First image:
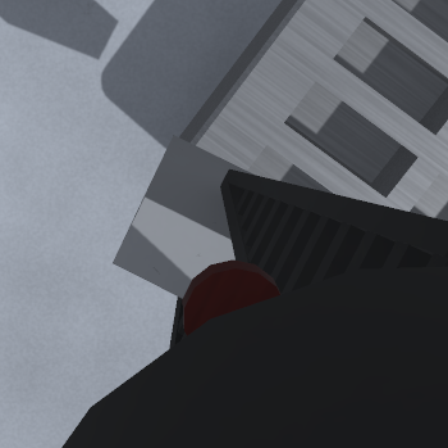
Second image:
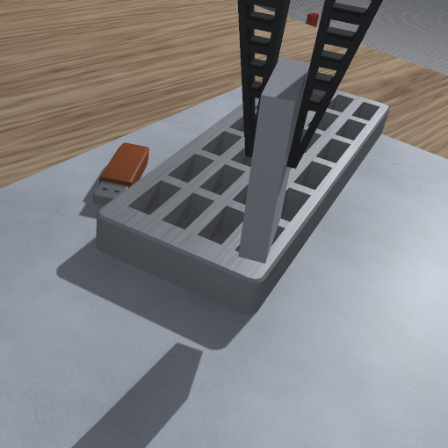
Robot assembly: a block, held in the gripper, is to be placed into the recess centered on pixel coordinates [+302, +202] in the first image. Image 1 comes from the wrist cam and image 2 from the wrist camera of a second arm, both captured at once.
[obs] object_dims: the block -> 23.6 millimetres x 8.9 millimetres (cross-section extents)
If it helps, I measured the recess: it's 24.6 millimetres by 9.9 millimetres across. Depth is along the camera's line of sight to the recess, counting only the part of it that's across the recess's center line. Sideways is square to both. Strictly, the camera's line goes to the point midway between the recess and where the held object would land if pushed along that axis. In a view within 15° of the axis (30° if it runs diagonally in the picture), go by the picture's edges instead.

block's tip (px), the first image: (222, 186)
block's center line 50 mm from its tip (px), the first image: (219, 258)
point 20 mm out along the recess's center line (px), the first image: (323, 234)
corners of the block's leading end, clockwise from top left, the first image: (173, 134), (294, 193), (271, 238), (152, 179)
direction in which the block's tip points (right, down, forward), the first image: [0.11, -0.05, 0.99]
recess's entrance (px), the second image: (260, 238)
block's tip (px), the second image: (260, 236)
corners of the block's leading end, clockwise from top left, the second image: (255, 212), (280, 218), (265, 263), (238, 256)
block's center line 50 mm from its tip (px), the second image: (282, 103)
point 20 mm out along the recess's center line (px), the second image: (271, 192)
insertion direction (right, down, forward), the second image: [-0.11, 0.81, 0.57]
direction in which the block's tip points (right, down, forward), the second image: [-0.05, 0.75, 0.66]
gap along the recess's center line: 13 mm
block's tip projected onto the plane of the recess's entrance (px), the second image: (253, 267)
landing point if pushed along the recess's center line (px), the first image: (216, 169)
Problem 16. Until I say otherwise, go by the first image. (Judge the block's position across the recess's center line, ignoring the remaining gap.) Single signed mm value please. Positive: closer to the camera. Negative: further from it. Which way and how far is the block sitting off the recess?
13
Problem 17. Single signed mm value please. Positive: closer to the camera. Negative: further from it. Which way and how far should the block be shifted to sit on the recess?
-13
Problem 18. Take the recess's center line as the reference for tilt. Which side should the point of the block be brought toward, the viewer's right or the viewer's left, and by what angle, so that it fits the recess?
The viewer's left, 3°
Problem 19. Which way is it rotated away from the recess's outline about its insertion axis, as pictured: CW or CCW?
CCW
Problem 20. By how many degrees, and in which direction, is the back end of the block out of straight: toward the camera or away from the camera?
6°, toward the camera
